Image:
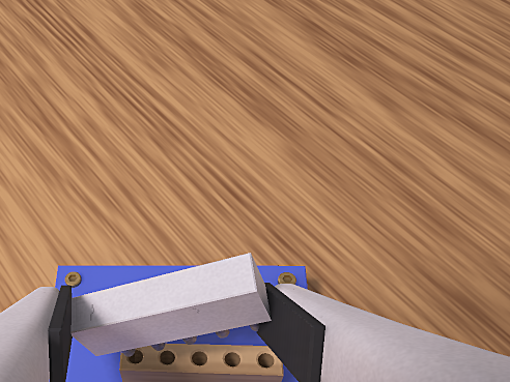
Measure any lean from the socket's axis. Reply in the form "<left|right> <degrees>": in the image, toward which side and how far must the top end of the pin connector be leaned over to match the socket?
right 18
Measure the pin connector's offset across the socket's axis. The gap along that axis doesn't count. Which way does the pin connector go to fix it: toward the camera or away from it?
Toward the camera, 2.0 mm.
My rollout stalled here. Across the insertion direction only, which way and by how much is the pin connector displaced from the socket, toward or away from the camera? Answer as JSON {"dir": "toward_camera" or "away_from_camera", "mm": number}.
{"dir": "away_from_camera", "mm": 2.0}
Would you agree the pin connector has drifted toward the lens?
No
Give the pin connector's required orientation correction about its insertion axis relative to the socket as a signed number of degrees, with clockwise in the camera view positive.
5°
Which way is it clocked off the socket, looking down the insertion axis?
Counterclockwise
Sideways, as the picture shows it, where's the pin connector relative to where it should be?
Too far left
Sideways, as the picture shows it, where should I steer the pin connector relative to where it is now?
Further right
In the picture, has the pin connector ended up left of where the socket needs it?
Yes
